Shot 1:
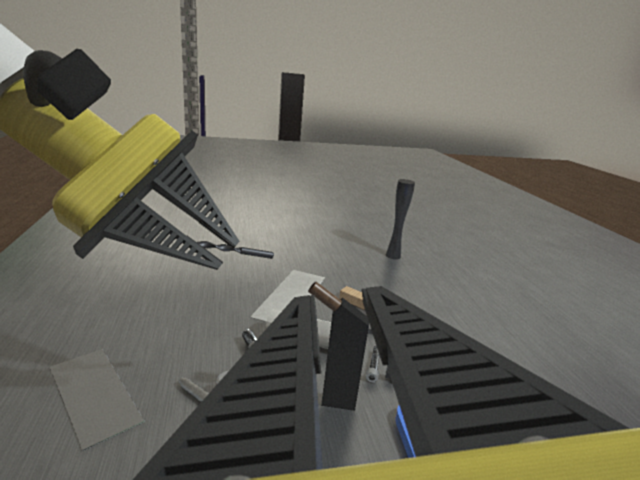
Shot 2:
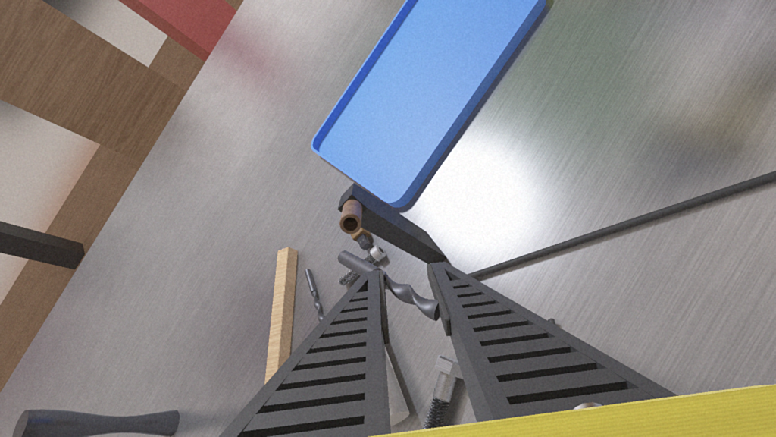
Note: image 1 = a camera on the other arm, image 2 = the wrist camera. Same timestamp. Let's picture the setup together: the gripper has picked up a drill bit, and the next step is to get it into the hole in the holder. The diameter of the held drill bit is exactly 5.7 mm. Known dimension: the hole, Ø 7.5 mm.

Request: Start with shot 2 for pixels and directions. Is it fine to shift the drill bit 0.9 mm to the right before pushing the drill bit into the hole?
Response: Not yet. Tilt the drill bit's tail end 28° to the left and 12° further from the camera, pivoting on its leading end. Then make that move, and slide it straight in.
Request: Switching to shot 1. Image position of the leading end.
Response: (272, 255)
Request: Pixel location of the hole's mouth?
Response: (311, 286)
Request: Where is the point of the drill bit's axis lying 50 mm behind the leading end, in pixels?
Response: (209, 245)
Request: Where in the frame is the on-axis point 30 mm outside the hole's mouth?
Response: (282, 264)
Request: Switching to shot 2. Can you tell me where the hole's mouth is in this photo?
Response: (350, 224)
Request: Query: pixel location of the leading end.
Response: (343, 257)
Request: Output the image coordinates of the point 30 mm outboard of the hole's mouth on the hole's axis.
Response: (347, 246)
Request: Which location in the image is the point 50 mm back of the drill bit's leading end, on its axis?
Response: (417, 299)
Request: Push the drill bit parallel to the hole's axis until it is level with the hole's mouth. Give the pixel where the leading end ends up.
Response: (348, 224)
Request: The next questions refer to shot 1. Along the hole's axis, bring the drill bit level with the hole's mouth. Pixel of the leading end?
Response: (312, 285)
